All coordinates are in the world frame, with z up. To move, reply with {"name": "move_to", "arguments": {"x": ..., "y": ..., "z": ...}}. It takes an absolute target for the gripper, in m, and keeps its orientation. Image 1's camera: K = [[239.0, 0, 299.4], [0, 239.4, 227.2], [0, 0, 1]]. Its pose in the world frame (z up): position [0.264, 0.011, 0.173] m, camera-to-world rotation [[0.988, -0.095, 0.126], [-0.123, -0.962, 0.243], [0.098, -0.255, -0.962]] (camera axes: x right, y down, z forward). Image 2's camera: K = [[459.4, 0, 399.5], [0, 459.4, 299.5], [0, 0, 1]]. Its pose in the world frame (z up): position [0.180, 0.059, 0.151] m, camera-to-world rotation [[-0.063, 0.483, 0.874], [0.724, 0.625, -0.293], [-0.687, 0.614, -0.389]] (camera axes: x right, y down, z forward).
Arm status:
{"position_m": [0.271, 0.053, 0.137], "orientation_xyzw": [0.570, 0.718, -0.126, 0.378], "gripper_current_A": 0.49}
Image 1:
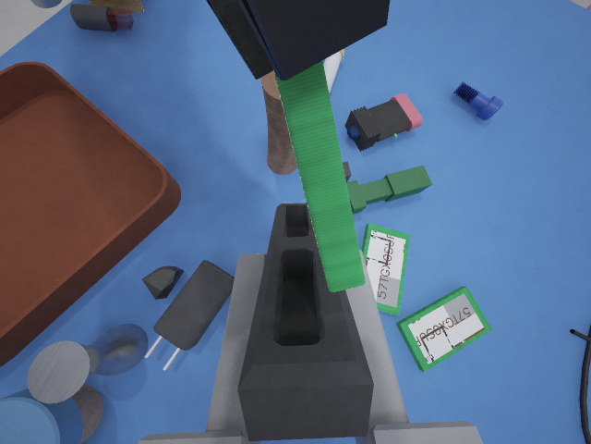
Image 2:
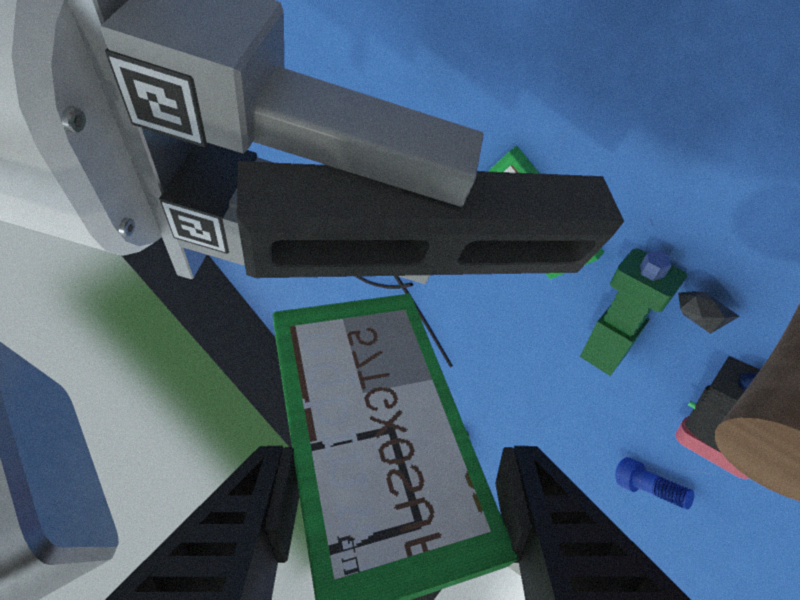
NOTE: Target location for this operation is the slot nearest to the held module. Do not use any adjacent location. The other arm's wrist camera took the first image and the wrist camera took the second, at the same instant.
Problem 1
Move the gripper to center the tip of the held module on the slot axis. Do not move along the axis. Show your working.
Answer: Now at [0.271, 0.053, 0.137]
Move by [-0.008, 0.002, -0.002]
x: 0.271 - 0.008 = 0.263
y: 0.053 + 0.002 = 0.055
z: 0.137 - 0.002 = 0.135
So: {"name": "move_to", "arguments": {"x": 0.263, "y": 0.055, "z": 0.135}}
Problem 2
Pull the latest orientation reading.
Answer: [0.570, 0.718, -0.126, 0.378]
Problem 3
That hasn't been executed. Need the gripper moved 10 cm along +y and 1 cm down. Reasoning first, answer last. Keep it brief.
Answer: Now at [0.271, 0.053, 0.137]
Move by [0.000, 0.100, -0.010]
x: 0.271 + 0.000 = 0.271
y: 0.053 + 0.100 = 0.153
z: 0.137 - 0.010 = 0.127
So: {"name": "move_to", "arguments": {"x": 0.271, "y": 0.153, "z": 0.127}}
